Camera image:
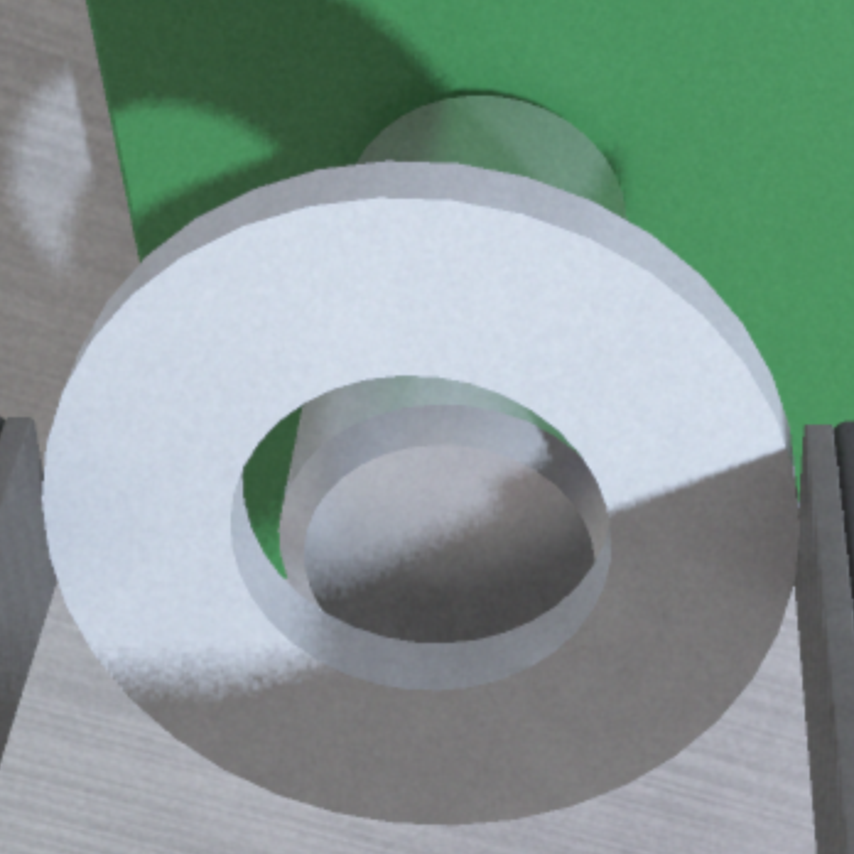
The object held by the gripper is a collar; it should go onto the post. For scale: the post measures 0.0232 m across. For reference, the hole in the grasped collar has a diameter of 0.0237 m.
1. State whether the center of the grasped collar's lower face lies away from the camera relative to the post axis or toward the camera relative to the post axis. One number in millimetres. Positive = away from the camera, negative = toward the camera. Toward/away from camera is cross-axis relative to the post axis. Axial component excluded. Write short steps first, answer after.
Leading end at (427, 495), post at (449, 564)
Gap along the axis ≈ 2.7 mm
Pushed straight on, it lands at (430, 470)
Its miss has a component of 90.6 px toward the camera
Scale that way ≈ 12.1 px/mm
Offset = 90.6 / 12.1 = 7.5 mm
Answer: -7.5
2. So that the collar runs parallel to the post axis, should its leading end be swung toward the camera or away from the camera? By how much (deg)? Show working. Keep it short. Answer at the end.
If it were straight, the collar would be seen about 37° from end-on
It's seen about 34° from end-on
Its back end leans 37 - 34 = 3° toward the camera, so its leading end points away from the camera
Answer: 3° toward
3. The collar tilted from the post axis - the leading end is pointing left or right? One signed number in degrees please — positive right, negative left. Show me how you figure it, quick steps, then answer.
Leading end at (427, 495)
10 mm back along its center line: (414, 586)
If it were straight, that would be at (415, 593)
The difference has a component of 2.3 px left
At about 16.56 px/mm, that's 2.3 / 16.56 = 0.1 mm
Its back end leans asin(0.1 / 10) = 1° that way, so its leading end points right
Answer: +1
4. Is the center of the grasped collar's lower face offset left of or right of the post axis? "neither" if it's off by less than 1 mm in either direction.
Left
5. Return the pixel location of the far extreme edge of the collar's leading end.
(397, 773)
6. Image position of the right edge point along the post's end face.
(593, 580)
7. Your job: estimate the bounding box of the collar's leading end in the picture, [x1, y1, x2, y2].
[60, 160, 792, 775]
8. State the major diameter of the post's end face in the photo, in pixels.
291
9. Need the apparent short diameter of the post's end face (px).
227
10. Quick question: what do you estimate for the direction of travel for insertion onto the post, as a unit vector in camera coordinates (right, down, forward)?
[0.02, -0.61, 0.79]
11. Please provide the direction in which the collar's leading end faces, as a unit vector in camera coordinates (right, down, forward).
[0.03, -0.57, 0.82]
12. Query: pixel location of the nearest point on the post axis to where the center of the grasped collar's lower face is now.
(446, 589)
